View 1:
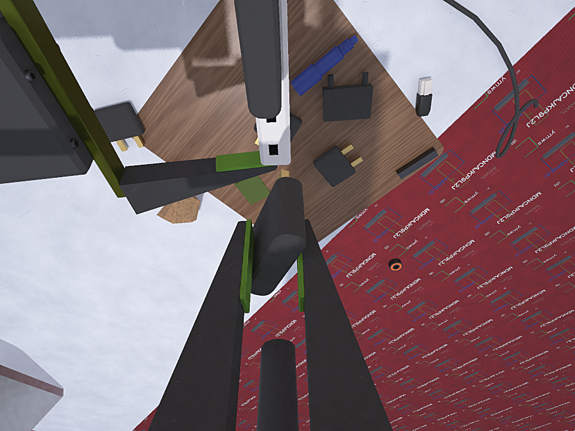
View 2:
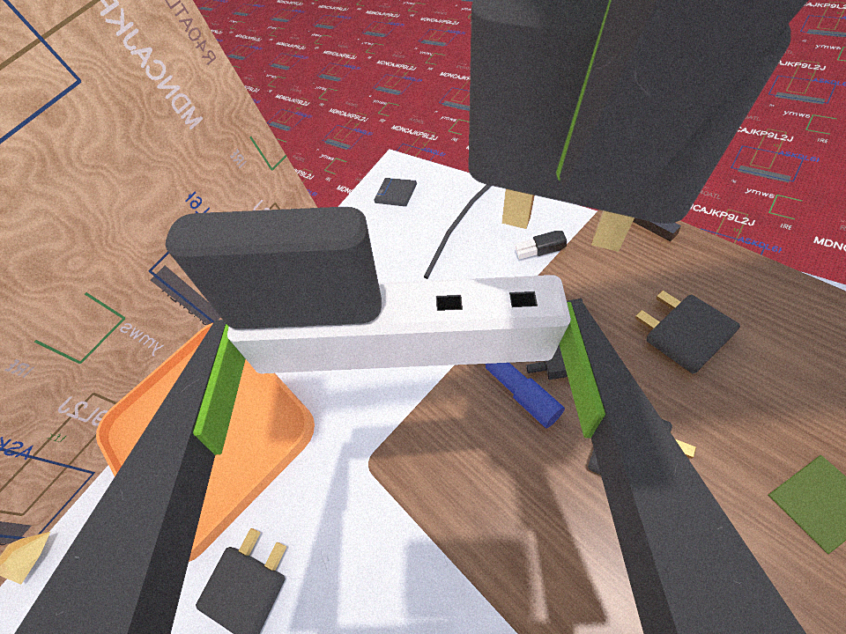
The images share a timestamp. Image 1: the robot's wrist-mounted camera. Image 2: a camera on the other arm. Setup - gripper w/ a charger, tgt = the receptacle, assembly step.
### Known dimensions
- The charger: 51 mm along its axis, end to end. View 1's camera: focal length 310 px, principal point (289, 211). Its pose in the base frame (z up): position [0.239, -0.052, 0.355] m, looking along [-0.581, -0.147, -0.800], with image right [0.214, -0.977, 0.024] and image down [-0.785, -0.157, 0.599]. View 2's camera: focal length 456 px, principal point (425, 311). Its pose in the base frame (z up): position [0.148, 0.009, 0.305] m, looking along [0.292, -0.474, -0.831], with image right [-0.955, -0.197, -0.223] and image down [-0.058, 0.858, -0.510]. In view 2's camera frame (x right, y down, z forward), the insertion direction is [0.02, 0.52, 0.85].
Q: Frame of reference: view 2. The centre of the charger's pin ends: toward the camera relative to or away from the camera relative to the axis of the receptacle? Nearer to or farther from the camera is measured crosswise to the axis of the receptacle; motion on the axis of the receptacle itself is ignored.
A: away
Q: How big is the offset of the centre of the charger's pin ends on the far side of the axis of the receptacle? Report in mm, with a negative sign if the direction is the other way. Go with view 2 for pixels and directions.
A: 6
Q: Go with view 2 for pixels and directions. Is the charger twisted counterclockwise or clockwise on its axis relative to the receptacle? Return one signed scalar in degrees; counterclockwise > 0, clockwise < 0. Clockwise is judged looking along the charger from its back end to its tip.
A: -23.8
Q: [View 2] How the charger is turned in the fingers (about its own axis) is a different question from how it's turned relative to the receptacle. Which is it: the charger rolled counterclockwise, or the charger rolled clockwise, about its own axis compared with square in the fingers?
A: clockwise
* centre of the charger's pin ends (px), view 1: (275, 189)
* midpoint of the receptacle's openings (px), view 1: (272, 133)
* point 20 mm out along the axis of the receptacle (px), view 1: (271, 156)
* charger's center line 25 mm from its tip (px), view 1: (274, 224)
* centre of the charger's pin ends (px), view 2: (559, 232)
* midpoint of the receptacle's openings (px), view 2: (486, 300)
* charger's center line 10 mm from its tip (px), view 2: (567, 203)
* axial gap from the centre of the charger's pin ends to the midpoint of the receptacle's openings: 28 mm
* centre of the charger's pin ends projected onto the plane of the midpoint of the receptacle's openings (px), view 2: (538, 295)
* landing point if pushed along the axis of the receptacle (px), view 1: (275, 156)
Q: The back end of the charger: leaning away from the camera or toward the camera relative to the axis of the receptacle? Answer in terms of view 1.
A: toward
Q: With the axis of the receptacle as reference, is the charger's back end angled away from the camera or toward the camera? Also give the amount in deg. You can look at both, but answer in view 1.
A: toward, 2.4°
